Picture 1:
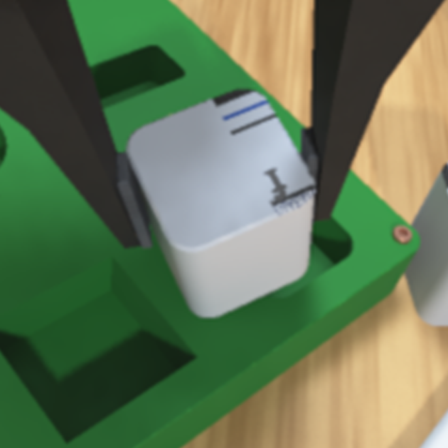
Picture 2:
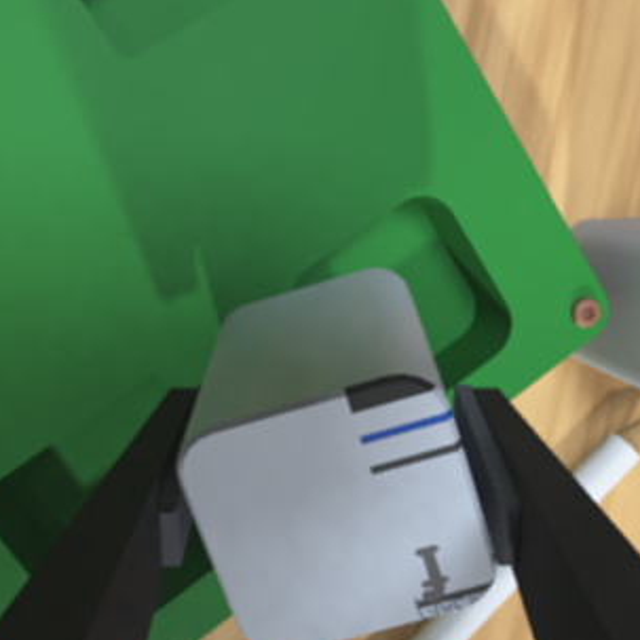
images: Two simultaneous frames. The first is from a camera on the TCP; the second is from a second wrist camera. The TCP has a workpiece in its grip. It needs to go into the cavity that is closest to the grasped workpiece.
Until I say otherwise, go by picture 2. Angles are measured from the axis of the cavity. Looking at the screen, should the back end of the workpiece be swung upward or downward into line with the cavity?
upward
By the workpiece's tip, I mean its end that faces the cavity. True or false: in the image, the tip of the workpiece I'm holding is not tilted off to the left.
True
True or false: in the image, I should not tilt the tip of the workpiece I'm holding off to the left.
False
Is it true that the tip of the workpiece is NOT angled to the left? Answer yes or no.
yes
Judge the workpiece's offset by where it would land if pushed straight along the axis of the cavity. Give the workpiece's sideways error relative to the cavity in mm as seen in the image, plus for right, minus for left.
-13.9 mm
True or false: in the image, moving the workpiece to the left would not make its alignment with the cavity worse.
False
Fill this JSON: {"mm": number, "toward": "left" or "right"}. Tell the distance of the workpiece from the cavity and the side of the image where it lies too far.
{"mm": 13.9, "toward": "left"}
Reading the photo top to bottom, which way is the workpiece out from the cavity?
Toward the bottom
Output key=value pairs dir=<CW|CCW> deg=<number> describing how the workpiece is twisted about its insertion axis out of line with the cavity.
dir=CW deg=14
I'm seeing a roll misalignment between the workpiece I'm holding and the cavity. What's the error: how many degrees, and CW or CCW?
14° CW
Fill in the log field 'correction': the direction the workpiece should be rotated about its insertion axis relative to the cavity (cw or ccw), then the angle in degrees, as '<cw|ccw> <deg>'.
ccw 14
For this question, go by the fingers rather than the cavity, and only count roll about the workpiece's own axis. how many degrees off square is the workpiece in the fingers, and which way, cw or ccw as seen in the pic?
17° ccw
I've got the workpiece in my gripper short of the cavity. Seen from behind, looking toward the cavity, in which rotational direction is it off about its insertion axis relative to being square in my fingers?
Counter-clockwise
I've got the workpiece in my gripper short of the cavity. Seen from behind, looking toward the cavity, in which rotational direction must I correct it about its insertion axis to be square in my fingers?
Clockwise
